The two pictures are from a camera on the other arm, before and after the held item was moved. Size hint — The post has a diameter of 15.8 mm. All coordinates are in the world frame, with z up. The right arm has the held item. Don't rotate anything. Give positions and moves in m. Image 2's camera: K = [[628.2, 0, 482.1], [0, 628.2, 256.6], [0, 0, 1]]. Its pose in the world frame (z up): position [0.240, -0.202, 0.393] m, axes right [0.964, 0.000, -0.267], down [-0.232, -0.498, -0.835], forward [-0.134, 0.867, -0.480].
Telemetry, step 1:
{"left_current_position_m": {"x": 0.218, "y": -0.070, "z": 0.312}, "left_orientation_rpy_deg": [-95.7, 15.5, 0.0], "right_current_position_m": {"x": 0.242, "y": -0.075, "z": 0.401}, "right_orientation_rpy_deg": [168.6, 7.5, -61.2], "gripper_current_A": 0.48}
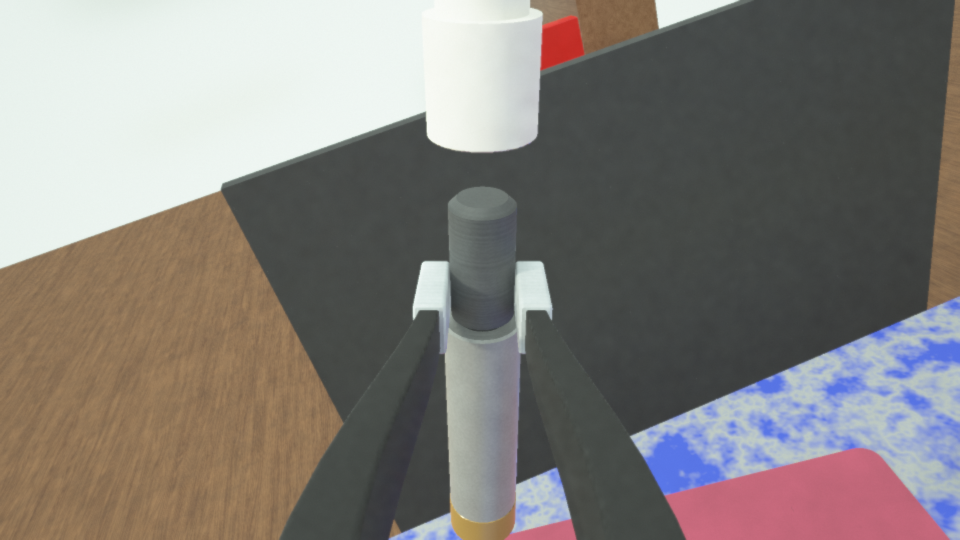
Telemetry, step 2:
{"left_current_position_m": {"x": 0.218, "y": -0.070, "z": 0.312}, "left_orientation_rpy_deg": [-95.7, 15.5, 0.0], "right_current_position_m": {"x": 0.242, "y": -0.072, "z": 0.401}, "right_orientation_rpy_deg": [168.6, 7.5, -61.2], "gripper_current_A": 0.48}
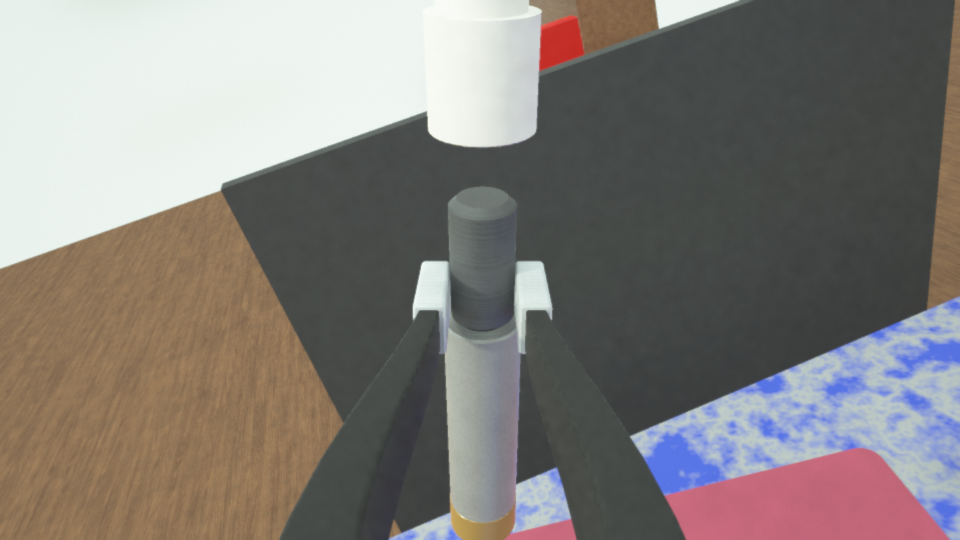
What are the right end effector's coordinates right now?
{"x": 0.242, "y": -0.072, "z": 0.401}

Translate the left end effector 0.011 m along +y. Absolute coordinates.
{"x": 0.218, "y": -0.059, "z": 0.312}

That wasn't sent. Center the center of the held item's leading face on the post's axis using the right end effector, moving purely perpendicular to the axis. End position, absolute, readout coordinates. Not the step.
{"x": 0.242, "y": -0.072, "z": 0.401}

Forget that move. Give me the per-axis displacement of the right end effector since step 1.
{"x": 0.000, "y": 0.003, "z": 0.000}
